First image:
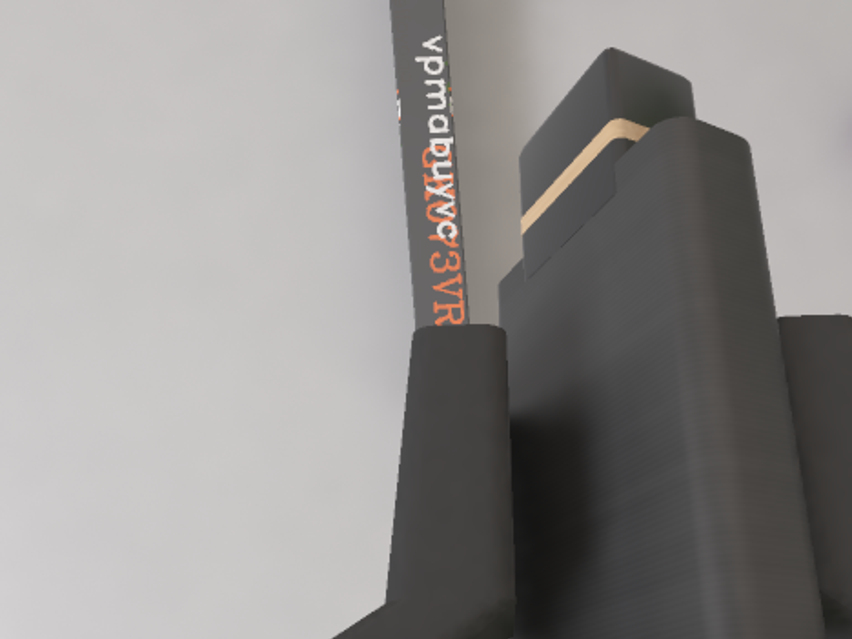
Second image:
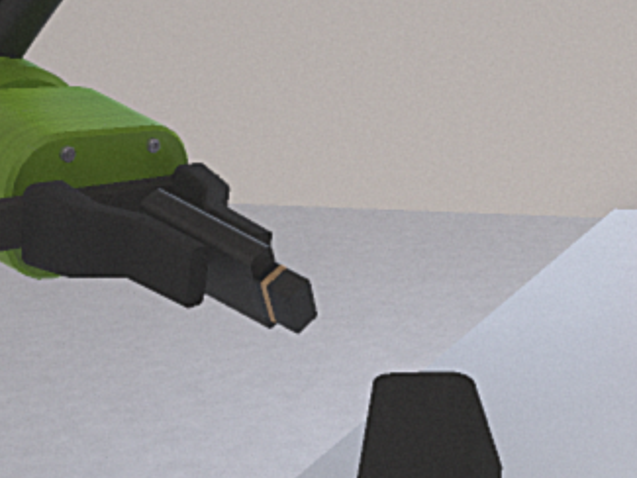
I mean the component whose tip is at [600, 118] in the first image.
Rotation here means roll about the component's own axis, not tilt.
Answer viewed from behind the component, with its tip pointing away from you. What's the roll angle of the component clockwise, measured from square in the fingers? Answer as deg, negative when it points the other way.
28.3

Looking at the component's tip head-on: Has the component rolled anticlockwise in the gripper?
Yes

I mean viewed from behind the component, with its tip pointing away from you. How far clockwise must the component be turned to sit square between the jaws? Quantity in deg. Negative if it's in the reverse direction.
-28.3
